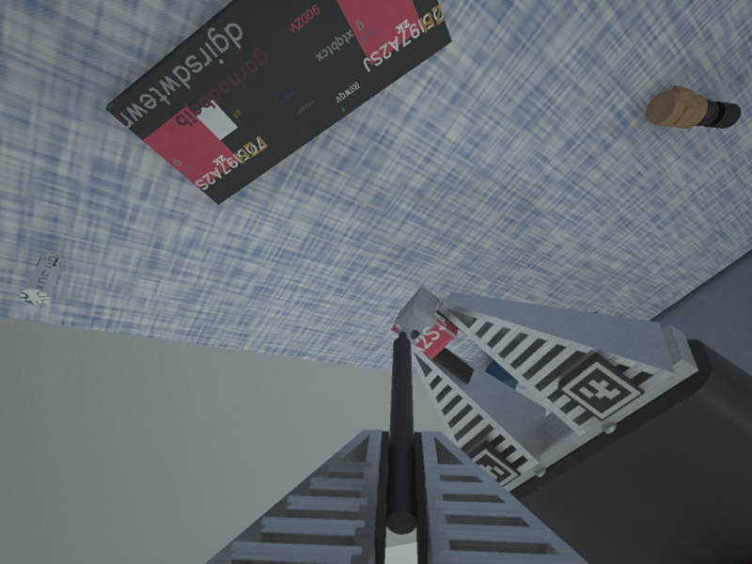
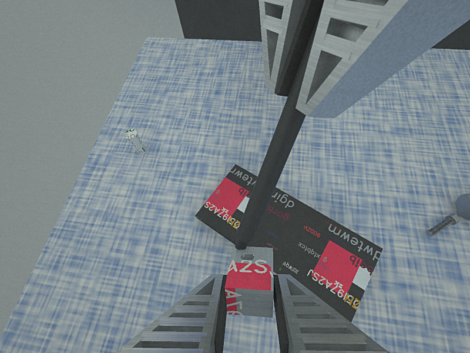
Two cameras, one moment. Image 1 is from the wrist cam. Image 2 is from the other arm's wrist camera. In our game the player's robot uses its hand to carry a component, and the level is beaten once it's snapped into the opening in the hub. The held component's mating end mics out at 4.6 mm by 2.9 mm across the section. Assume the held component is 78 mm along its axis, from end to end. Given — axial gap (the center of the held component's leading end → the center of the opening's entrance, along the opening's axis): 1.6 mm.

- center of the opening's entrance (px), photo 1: [414, 334]
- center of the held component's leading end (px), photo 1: [402, 336]
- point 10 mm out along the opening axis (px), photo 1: [407, 351]
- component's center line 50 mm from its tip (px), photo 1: [401, 424]
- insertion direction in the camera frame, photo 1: [0.30, -0.50, 0.81]
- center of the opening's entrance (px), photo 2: [247, 256]
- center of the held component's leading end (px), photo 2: [240, 246]
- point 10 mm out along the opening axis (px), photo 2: [246, 235]
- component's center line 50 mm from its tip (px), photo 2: [288, 127]
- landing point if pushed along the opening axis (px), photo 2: [240, 250]
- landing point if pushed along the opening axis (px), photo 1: [403, 334]
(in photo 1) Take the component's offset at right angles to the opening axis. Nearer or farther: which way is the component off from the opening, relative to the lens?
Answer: Farther
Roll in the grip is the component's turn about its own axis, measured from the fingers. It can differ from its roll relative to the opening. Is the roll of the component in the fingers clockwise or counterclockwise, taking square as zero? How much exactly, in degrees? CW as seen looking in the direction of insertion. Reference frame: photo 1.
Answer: clockwise, 15°
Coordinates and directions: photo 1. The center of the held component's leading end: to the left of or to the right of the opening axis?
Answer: left
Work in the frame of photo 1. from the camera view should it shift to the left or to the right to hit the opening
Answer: to the right
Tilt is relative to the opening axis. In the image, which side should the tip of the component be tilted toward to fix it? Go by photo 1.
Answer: Right
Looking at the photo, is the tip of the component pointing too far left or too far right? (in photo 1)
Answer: It's pointing too far left.
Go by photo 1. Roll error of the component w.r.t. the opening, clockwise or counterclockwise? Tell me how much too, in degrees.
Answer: counterclockwise, 20°
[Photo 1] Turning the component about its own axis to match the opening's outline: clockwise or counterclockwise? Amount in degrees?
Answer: clockwise, 20°
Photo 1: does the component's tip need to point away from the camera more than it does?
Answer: no
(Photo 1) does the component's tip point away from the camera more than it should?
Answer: yes
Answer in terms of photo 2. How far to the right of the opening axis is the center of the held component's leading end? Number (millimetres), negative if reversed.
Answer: -2.4
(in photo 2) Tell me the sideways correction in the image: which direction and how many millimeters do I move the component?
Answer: Right, 2.4 mm
